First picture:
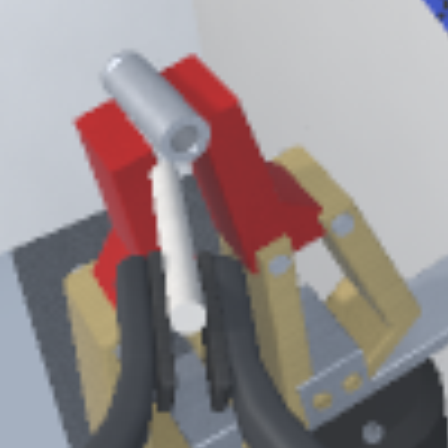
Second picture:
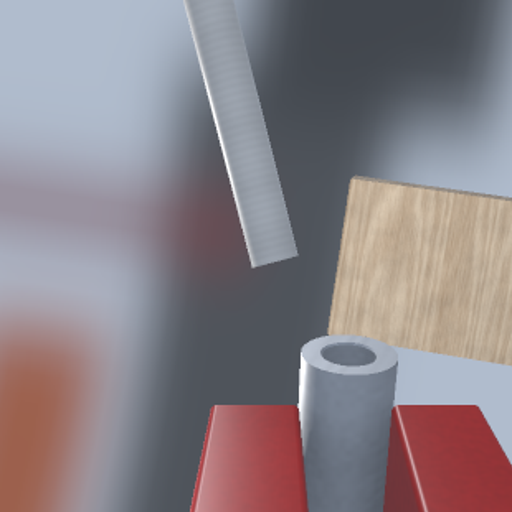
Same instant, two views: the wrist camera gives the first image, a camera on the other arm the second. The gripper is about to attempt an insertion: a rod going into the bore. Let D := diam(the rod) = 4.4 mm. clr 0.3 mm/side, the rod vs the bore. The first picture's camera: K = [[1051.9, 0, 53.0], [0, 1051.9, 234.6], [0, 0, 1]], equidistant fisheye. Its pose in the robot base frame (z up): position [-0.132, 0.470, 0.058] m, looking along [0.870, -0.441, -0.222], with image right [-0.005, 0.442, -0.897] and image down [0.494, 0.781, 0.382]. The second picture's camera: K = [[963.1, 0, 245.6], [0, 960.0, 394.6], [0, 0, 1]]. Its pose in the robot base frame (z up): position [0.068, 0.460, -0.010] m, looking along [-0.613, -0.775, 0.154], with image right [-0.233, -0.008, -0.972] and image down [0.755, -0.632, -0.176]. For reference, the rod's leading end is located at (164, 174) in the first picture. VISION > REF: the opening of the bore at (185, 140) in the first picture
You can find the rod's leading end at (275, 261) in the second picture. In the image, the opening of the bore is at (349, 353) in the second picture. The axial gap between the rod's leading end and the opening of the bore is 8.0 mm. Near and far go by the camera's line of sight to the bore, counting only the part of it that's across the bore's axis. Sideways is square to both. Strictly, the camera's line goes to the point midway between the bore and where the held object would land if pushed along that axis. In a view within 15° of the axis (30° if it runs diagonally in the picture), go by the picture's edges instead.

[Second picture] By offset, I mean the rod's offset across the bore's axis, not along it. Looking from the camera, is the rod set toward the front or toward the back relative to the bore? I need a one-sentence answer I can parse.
It is set toward the back.
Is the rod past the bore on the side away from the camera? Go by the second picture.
Yes
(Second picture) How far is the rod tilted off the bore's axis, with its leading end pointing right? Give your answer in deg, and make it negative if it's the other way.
+17
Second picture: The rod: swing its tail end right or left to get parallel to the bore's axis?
Right
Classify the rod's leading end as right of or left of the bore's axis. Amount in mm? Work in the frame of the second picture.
Left, 7 mm
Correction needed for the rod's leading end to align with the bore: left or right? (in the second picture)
Right
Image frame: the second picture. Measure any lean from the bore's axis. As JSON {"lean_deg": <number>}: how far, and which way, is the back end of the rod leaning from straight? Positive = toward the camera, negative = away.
{"lean_deg": -18}
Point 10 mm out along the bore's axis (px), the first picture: (213, 170)
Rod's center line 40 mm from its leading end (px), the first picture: (185, 297)
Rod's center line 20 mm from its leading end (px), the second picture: (219, 43)
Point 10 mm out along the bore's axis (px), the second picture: (356, 251)
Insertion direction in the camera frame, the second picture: [-0.02, 0.89, 0.45]
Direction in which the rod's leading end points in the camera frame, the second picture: [0.25, 0.96, 0.14]
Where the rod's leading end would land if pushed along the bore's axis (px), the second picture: (272, 341)
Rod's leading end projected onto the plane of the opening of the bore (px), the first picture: (143, 149)
